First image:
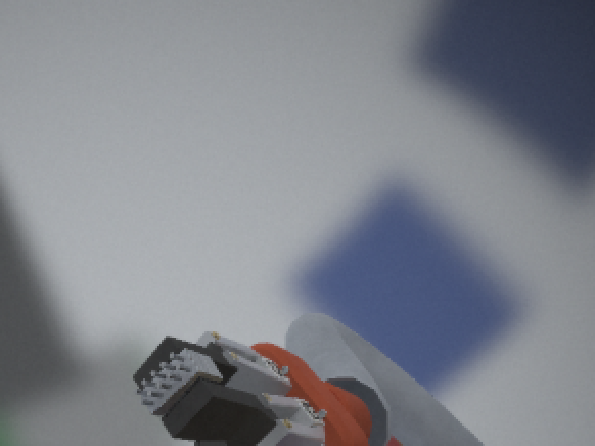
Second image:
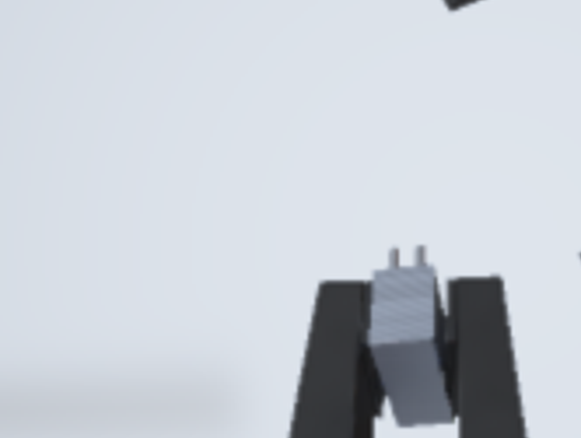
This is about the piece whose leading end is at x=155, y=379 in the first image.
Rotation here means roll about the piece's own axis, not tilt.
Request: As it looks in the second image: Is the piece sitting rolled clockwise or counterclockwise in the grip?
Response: counterclockwise
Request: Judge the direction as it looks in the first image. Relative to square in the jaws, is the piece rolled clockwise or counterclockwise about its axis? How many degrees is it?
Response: 6° clockwise
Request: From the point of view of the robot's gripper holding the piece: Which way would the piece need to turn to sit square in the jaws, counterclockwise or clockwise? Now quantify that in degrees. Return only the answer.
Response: 6° clockwise
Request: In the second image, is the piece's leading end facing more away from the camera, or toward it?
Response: away
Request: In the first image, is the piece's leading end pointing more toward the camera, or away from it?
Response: toward
